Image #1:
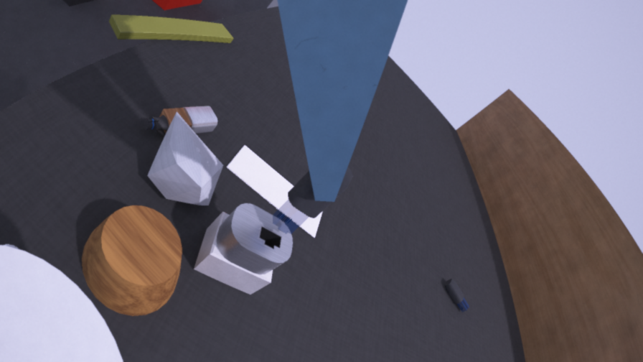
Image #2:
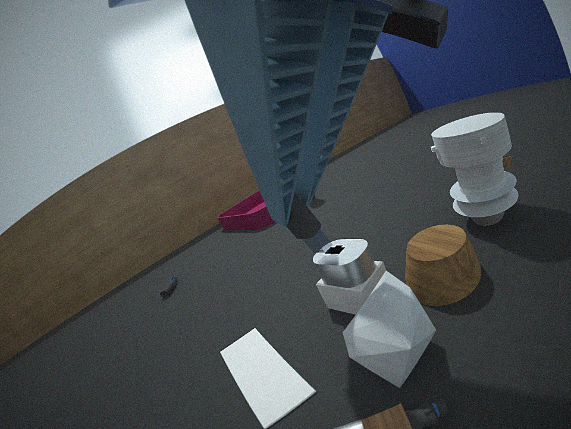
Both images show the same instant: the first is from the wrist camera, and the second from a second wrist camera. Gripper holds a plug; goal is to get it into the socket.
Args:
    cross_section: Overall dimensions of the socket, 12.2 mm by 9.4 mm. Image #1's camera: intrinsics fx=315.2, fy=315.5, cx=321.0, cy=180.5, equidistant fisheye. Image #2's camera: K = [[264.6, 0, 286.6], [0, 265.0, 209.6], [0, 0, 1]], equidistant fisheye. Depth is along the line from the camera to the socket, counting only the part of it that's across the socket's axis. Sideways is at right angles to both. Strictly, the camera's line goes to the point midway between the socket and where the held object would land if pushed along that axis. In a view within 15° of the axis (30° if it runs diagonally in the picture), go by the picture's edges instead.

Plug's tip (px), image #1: [281, 224]
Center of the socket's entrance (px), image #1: [270, 237]
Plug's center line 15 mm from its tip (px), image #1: [301, 205]
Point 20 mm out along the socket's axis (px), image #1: [295, 218]
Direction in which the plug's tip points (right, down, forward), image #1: [-0.68, 0.67, 0.31]
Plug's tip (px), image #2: [323, 248]
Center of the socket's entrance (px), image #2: [334, 250]
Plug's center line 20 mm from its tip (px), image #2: [303, 225]
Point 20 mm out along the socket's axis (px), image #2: [322, 222]
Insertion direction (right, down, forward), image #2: [0.43, 0.87, 0.24]
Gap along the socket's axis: 5.4 mm
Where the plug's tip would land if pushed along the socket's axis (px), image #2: [326, 256]
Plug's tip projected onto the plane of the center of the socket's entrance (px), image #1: [275, 229]
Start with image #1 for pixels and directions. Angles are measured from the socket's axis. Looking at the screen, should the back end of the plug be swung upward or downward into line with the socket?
downward
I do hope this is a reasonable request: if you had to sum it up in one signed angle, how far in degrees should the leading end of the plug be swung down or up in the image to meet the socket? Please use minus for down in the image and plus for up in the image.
+5.2°
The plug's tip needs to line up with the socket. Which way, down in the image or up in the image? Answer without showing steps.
Down
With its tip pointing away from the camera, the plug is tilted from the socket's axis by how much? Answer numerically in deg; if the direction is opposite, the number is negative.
-13.7
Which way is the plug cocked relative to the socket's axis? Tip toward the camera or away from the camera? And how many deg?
13.7 deg toward
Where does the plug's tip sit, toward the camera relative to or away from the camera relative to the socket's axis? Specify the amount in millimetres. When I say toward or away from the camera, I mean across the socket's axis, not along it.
6.1 mm away
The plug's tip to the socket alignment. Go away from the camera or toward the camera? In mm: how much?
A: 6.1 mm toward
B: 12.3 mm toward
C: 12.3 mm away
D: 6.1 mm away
A
